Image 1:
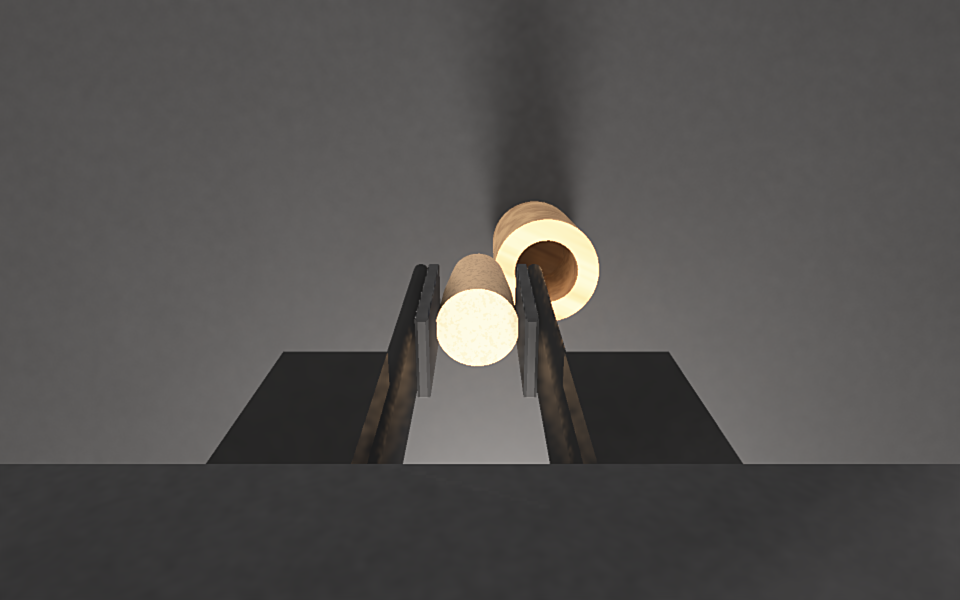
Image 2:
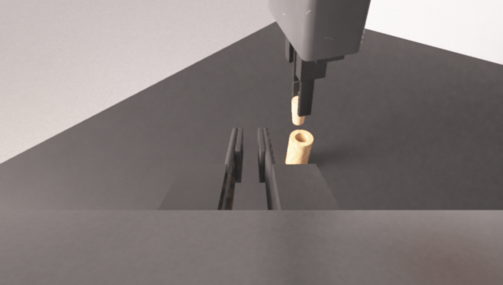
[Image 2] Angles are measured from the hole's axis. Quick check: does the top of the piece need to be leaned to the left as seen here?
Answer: No.
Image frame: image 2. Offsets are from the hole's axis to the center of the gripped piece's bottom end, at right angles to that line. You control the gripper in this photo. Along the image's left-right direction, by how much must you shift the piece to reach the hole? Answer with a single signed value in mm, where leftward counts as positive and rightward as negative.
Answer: -7.3 mm
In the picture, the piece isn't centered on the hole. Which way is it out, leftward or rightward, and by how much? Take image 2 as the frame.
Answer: Leftward, 7.3 mm
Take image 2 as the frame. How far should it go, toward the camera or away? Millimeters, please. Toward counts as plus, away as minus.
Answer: +15.7 mm
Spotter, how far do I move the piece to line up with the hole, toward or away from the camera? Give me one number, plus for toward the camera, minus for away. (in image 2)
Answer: +15.7 mm
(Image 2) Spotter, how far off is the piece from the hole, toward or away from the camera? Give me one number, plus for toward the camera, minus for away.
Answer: -15.7 mm
